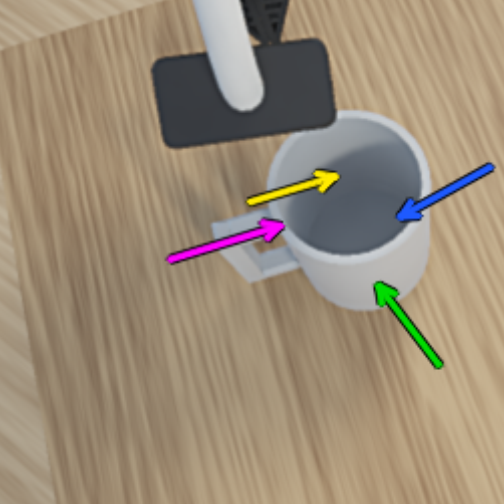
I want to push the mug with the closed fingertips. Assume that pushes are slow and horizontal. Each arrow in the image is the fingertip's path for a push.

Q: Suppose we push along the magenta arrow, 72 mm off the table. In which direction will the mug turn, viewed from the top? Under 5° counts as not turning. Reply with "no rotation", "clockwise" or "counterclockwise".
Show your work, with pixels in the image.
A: The push goes from (170, 259) to (280, 225).
In the image, it goes mostly right.
The center of mass is at (346, 226). Projected to the push's height, it's at (341, 209).
The push's line passes through the center of mass.
Pushing right, through the center of mass, slides it with almost no turn.
Answer: no rotation
